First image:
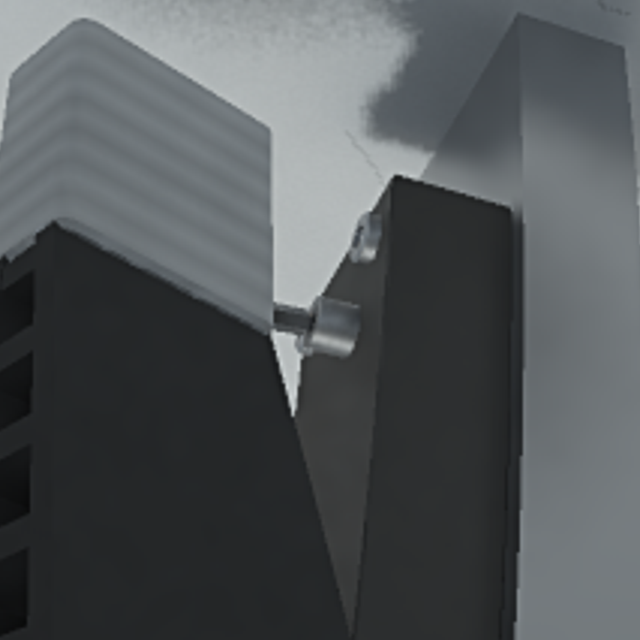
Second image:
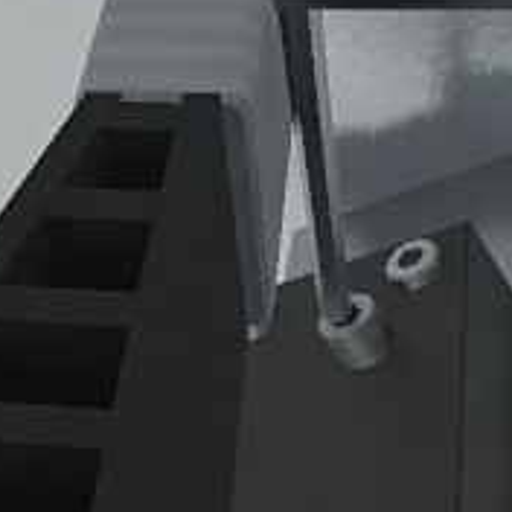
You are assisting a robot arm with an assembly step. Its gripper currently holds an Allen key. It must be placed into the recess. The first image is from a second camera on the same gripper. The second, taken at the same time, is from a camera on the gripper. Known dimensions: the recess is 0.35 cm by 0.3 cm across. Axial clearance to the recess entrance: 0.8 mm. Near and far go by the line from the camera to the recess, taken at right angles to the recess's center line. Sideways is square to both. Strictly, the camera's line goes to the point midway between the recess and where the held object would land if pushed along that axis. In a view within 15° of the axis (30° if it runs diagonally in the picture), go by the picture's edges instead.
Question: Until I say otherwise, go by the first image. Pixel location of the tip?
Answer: [303, 322]

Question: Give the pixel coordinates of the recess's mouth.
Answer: [312, 321]

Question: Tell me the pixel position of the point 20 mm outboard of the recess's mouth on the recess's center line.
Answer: [137, 272]

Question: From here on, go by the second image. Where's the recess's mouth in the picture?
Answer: [345, 315]

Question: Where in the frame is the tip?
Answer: [335, 311]

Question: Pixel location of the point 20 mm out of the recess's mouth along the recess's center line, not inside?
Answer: [240, 166]

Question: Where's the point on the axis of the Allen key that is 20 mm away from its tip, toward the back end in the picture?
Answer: [323, 213]

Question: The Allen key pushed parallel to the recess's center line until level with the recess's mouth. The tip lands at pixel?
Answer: [339, 317]

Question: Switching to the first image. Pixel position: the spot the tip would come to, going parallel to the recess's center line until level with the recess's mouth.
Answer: [310, 324]

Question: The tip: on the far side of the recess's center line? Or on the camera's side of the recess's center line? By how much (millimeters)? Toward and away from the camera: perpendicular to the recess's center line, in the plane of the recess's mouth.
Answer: 0.6 mm to the far side

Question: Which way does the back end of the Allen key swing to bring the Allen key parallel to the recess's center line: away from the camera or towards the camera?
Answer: Away

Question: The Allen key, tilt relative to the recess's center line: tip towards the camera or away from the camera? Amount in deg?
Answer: 34.3 deg away

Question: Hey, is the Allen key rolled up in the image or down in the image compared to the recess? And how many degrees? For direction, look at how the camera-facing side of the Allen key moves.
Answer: Unclear from this view: somewhere between 10.0 deg up and 22.0 deg down. A closer look or another angle would help.
